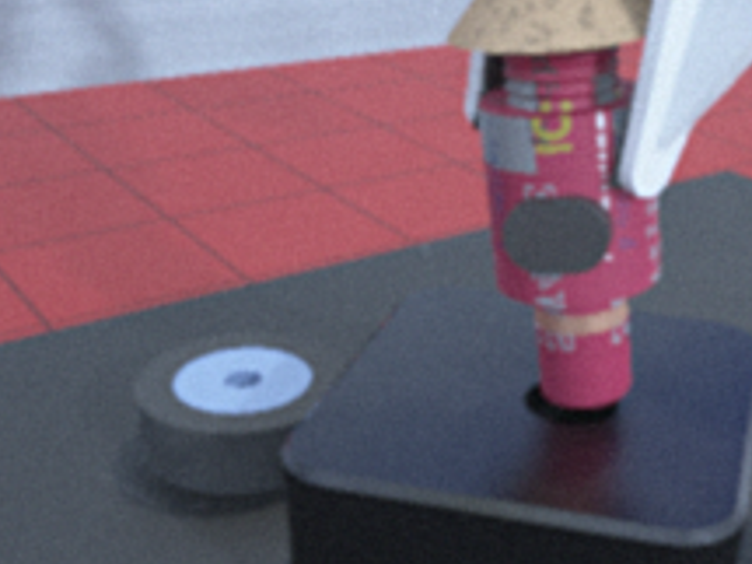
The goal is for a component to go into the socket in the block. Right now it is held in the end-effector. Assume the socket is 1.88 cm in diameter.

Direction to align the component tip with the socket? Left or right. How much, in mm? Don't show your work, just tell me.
Left, 3 mm

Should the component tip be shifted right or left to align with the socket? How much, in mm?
Left, 3 mm

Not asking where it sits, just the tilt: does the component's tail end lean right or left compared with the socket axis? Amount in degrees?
Left, 7°

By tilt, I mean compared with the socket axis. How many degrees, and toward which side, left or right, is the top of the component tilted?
7 degrees, left

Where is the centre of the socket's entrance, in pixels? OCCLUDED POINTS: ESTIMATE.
(571, 400)

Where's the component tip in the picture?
(586, 386)

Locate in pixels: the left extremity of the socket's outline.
(522, 397)

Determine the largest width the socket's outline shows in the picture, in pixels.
97 px

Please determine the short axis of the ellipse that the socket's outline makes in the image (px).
48 px

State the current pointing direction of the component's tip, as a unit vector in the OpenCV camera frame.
[0.08, 0.89, 0.45]

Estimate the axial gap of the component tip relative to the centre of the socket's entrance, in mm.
3 mm
